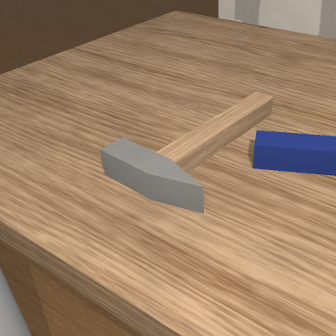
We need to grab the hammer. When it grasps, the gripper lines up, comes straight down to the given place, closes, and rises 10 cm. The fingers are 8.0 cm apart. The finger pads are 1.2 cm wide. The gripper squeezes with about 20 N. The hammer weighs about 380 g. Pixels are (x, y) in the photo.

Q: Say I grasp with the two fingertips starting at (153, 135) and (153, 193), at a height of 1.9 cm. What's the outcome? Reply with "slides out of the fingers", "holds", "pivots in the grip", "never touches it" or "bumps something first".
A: holds
